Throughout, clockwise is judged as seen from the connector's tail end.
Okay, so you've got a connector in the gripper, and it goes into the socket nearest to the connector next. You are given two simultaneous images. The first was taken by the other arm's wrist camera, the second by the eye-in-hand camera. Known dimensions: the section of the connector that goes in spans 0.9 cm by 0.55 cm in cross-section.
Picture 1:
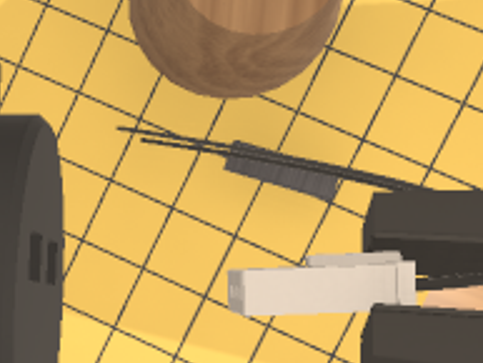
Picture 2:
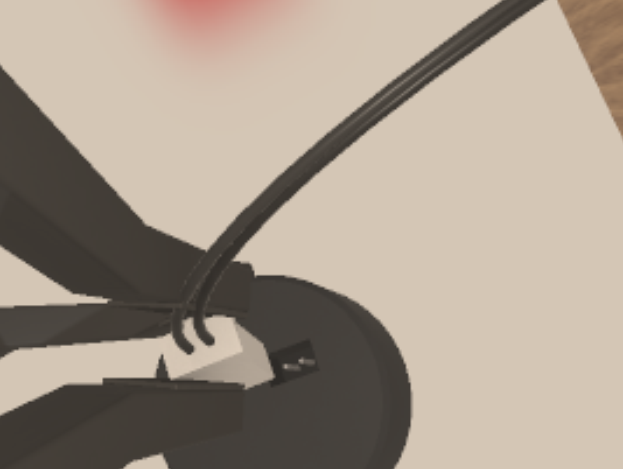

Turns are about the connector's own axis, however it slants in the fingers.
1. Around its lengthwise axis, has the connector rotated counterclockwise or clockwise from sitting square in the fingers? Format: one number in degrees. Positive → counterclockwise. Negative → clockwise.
25
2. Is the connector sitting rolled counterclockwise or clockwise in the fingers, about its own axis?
counterclockwise
